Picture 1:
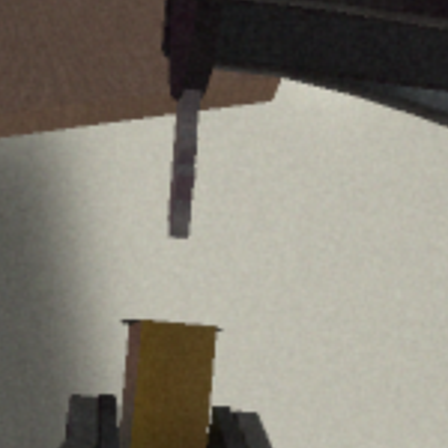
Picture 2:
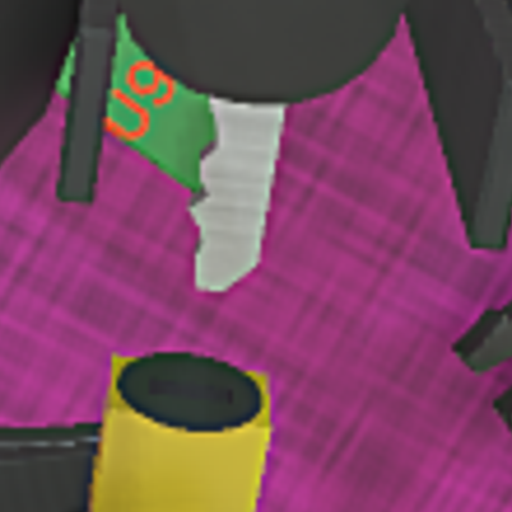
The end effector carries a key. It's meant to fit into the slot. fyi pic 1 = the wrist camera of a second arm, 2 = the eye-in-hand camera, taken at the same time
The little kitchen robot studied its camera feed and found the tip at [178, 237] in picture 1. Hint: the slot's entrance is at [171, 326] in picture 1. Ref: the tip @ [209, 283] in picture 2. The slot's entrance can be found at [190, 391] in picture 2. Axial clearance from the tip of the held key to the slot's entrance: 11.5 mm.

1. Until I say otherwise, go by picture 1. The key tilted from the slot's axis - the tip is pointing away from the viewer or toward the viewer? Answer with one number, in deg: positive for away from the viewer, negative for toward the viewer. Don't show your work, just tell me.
0
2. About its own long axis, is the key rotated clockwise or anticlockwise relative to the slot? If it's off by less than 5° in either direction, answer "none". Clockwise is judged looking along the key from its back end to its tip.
none
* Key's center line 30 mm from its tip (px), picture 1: [195, 14]
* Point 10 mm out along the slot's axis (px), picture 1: [177, 248]
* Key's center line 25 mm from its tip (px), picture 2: [253, 25]
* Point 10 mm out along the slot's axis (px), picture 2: [206, 297]
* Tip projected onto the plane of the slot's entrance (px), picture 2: [190, 391]
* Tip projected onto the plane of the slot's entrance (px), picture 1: [171, 326]
